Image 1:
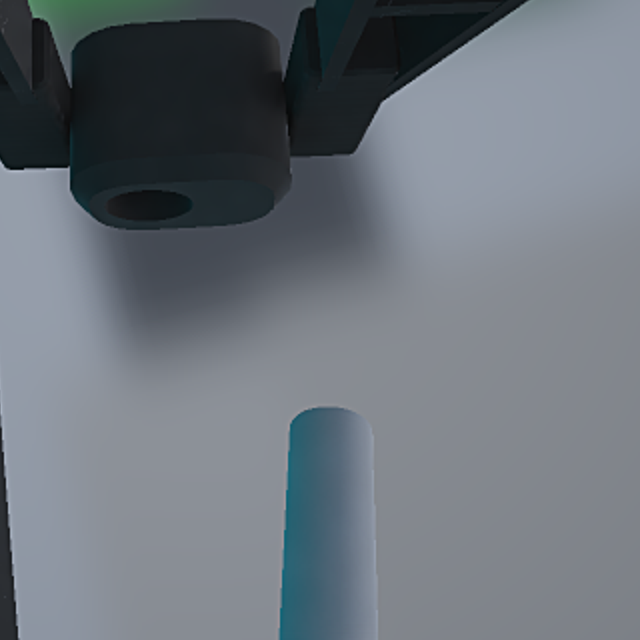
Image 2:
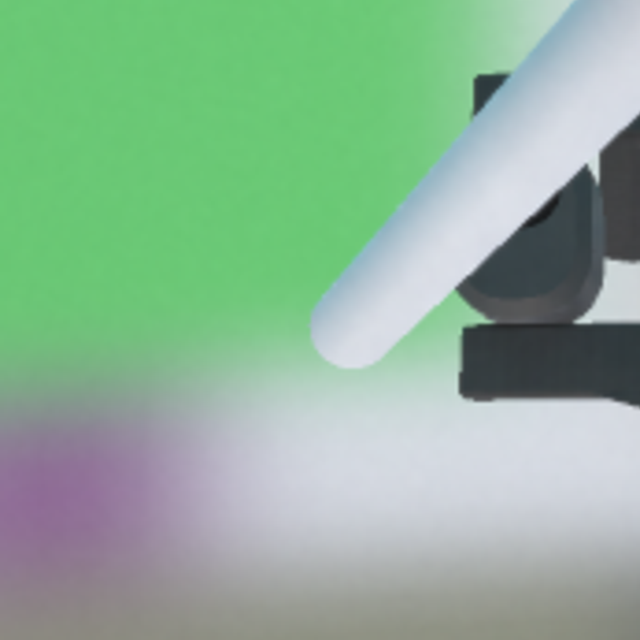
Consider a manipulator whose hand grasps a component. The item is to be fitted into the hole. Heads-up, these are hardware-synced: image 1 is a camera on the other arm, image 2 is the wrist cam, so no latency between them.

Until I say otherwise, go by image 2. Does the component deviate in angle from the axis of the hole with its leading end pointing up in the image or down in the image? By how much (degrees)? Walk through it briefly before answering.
Leading end at (352, 326)
50 mm back along its center line: (472, 199)
If it were straight, that would be at (230, 270)
The difference has a component of 81.1 px up in the image
At about 10.0 px/mm, that's 81.1 / 10.0 = 8.1 mm
Its rear end leans asin(8.1 / 50) = 9° that way, so its leading end points down in the image
Answer: Down, 9°
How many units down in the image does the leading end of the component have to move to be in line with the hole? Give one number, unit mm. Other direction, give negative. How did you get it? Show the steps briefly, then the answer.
Leading end at (352, 326), hole at (523, 190)
Gap along the axis ≈ 25.7 mm
Pushed straight in, it lands at (395, 347)
Its miss has a component of 156.9 px down in the image
Scale that way ≈ 7.07 px/mm
Offset = 156.9 / 7.07 = 22.2 mm
Answer: -22.2
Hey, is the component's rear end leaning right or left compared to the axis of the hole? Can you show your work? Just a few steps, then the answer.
Leading end at (352, 326)
50 mm back along its center line: (472, 199)
If it were straight, that would be at (230, 270)
The difference has a component of 221.8 px right
At about 9.98 px/mm, that's 221.8 / 9.98 = 22.2 mm
Its rear end leans asin(22.2 / 50) = 26° that way, so its leading end points left
Answer: Right
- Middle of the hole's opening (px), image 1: (148, 206)
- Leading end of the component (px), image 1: (330, 431)
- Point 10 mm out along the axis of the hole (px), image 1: (150, 285)
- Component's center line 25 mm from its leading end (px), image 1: (328, 630)
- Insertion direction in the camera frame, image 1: [-0.05, -0.92, 0.39]
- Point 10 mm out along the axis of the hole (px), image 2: (512, 177)
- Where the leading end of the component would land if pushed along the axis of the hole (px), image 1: (312, 241)
